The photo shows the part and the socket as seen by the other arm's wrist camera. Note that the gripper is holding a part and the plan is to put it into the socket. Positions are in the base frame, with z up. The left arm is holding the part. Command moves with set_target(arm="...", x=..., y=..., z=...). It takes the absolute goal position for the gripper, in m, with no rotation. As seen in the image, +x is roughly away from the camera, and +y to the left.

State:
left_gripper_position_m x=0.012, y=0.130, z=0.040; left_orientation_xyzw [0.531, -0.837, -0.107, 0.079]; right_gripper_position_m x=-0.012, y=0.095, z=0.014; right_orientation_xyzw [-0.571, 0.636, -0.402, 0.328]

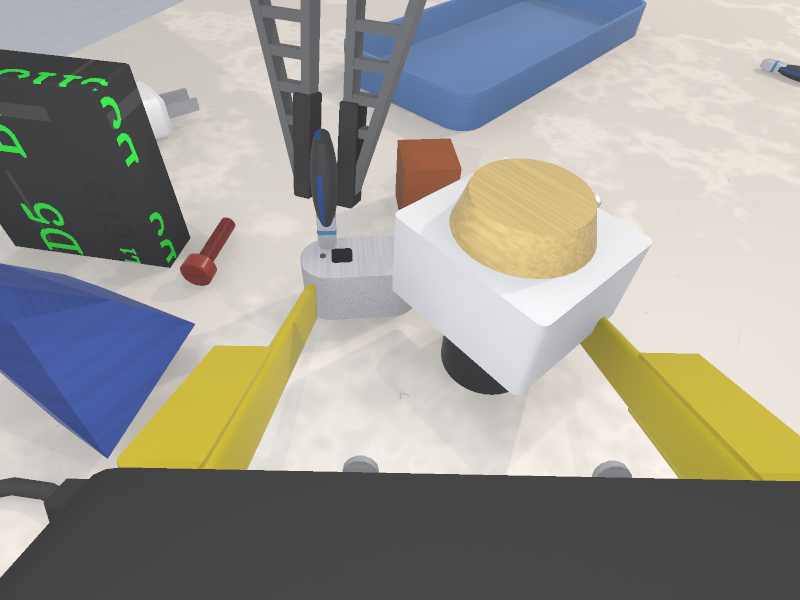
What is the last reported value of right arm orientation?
[-0.571, 0.636, -0.402, 0.328]

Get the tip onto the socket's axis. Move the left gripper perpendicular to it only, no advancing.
set_target(arm="left", x=0.007, y=0.125, z=0.040)

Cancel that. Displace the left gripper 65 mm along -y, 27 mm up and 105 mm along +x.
set_target(arm="left", x=0.117, y=0.065, z=0.067)
